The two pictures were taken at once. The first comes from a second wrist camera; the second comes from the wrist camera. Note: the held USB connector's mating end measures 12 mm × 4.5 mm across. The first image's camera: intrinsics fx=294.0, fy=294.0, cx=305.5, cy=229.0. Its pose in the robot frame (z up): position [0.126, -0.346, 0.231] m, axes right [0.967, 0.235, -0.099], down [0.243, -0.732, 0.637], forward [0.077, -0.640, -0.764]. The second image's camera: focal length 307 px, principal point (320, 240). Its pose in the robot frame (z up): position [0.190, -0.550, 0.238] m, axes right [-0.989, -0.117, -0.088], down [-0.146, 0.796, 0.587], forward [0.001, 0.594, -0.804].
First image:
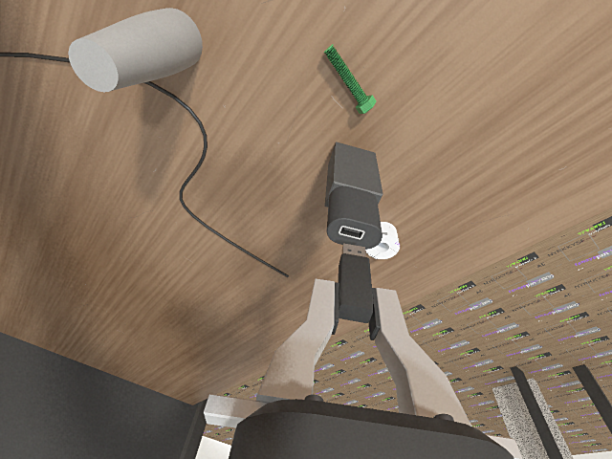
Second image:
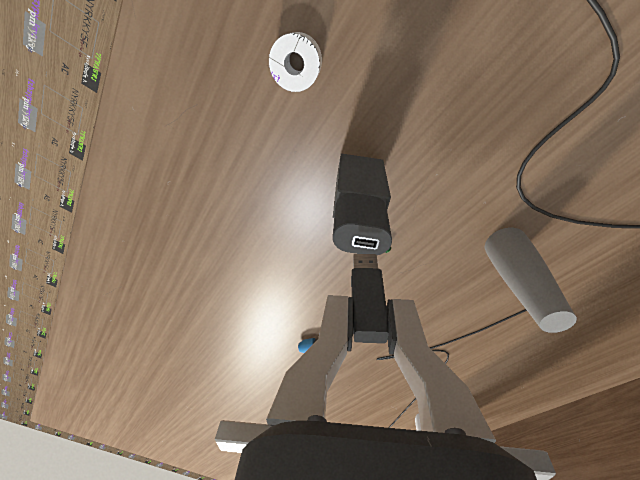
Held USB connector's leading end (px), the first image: (353, 248)
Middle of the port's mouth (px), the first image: (351, 232)
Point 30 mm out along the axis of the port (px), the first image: (352, 271)
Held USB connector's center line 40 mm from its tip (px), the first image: (354, 302)
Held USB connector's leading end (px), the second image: (364, 256)
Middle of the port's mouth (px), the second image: (365, 242)
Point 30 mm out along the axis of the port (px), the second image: (367, 280)
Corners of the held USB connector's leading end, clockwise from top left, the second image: (353, 253), (376, 253), (375, 259), (352, 259)
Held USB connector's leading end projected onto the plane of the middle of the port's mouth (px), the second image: (364, 242)
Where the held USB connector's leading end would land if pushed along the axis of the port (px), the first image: (352, 233)

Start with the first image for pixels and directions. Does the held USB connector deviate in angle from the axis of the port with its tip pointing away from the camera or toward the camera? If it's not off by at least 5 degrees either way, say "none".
Away

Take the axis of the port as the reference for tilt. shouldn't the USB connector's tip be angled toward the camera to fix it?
yes

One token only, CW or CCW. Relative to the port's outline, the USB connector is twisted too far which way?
CCW

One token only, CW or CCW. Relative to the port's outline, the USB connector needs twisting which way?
CW

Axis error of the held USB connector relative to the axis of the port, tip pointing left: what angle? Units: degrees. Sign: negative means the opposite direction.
0
